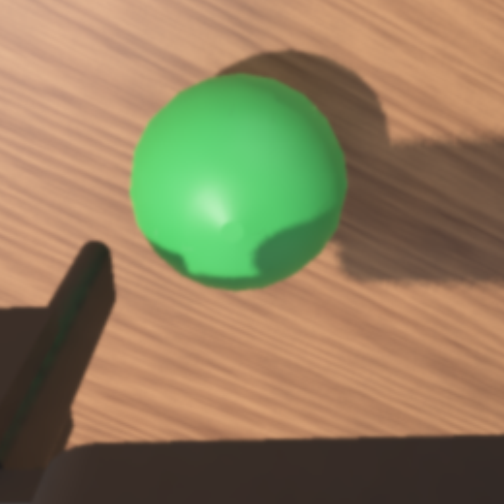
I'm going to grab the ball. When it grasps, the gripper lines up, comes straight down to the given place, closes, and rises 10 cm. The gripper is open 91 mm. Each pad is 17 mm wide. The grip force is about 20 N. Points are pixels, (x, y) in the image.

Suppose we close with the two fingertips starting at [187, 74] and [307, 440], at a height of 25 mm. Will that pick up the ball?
Yes
